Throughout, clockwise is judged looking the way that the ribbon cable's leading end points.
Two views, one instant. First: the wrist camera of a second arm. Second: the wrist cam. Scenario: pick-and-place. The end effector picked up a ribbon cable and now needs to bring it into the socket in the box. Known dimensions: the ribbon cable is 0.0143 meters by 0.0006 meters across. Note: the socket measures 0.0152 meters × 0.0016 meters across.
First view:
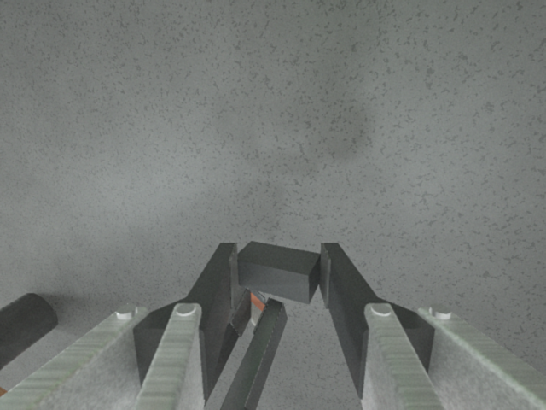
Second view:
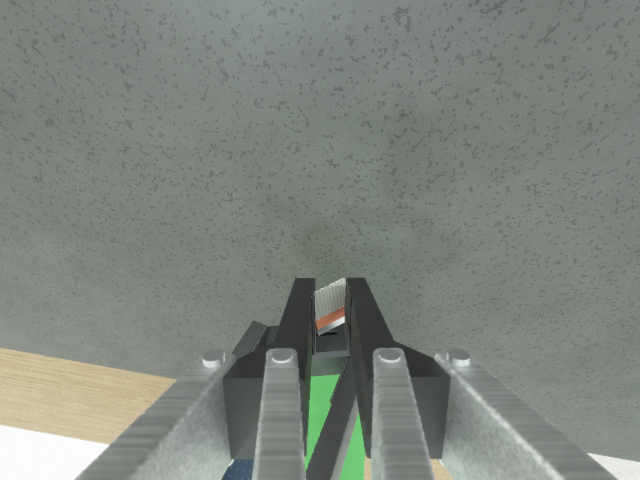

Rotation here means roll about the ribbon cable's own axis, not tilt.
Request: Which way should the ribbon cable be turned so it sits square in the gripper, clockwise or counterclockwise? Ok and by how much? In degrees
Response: clockwise, 27°
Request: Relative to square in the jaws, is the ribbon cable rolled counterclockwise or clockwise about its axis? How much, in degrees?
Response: counterclockwise, 27°
